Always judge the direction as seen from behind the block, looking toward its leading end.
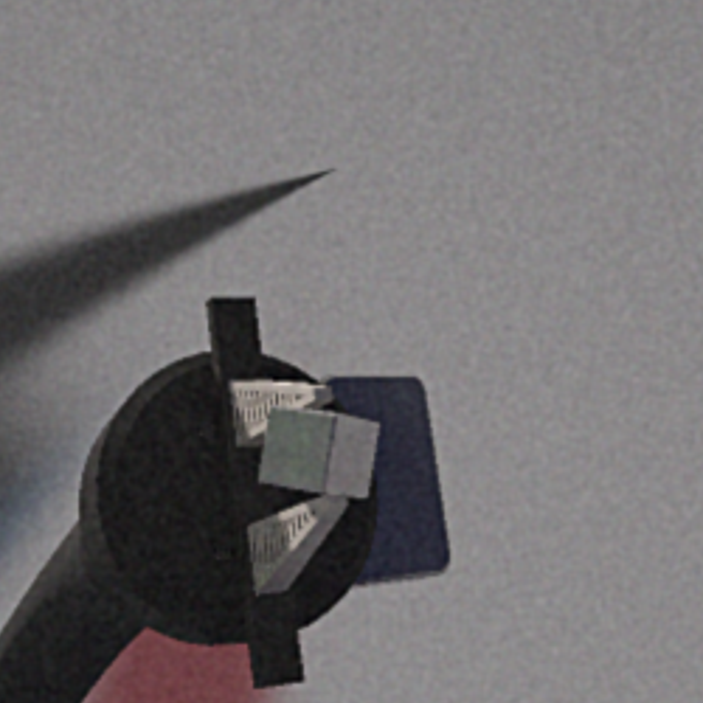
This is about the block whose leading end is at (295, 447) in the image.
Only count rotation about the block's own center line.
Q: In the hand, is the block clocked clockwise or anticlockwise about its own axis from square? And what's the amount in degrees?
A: anticlockwise, 19 degrees

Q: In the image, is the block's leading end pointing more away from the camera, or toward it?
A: toward
